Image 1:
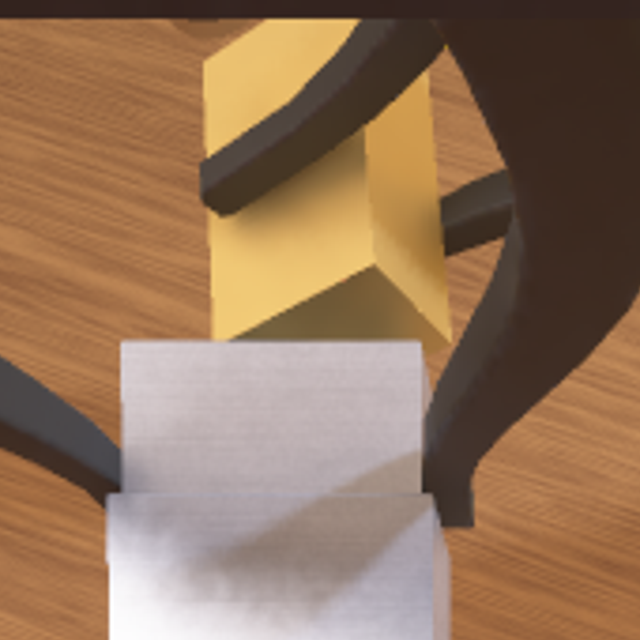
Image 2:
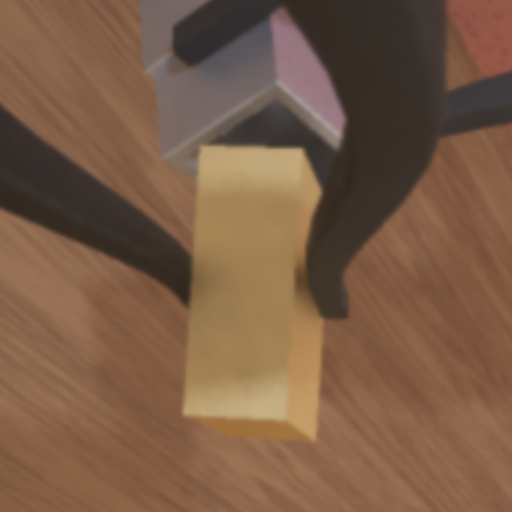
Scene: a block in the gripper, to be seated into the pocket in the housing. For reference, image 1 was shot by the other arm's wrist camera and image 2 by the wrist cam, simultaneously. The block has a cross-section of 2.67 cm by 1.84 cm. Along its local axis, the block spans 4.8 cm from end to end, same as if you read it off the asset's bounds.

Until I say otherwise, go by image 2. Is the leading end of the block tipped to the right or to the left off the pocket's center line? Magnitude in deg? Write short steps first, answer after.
Leading end at (270,180)
30 mm back along its center line: (260,336)
If it were straight, that would be at (284,321)
The difference has a component of 26.7 px to the left
At about 5.4 px/mm, that's 26.7 / 5.4 = 4.9 mm
Its tail end leans asin(4.9 / 30) = 9° that way, so its leading end points to the right
Answer: 9° right

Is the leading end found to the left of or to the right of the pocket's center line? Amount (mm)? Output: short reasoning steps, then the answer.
Leading end at (270,180), pocket at (286,174)
Gap along the axis ≈ 4.8 mm
Pushed straight in, it lands at (267,159)
Its miss has a component of 17.2 px to the left
Scale that way ≈ 5.16 px/mm
Offset = 17.2 / 5.16 = 3.3 mm
Answer: 3.3 mm left

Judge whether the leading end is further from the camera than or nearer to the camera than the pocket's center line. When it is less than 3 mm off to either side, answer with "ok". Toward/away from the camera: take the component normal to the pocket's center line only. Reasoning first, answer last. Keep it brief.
Image 2: leading end at (270,180), pocket at (286,174)
Image 1: leading end at (334,345), pocket at (293,382)
Let g be the gap along the axis, d the offset away from image 2's camera, and s the offset to the right in image 2
s ≈ -3.3 mm
In image 2 it looks 0.9 mm out along the axis: 0.79 g + 0.61 d + 0.01 s = 0.9
In image 1 it looks 5.0 mm out along the axis: 0.94 g - 0.25 d + 0.22 s = 5.0
Solving: g = 4.8 mm, d = -4.7 mm
Answer: Nearer

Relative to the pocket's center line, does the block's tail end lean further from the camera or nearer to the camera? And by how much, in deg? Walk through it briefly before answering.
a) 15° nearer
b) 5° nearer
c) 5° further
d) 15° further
If it were straight, the block would be seen about 52° from end-on
It's seen about 67° from end-on
Its tail end leans 67 - 52 = 15° further from the camera, so its leading end points nearer to the camera
Answer: d

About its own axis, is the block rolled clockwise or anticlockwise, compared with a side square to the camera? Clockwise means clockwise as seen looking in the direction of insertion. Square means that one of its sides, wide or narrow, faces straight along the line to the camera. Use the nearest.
Anticlockwise

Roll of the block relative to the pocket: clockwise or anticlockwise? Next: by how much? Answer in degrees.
28° clockwise

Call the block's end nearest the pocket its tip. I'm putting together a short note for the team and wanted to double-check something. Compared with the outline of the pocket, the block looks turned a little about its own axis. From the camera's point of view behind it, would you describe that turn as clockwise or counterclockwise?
Clockwise
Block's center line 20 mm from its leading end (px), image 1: (326,223)
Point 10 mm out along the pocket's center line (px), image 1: (292,308)
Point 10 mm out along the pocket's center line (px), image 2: (291,218)
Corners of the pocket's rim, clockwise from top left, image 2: (197,161), (276,109), (369,187), (295,228)
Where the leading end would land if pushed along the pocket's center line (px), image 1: (334,381)

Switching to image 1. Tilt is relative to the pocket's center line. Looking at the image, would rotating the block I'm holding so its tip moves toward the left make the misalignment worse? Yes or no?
No

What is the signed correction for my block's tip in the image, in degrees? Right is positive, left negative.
-2°
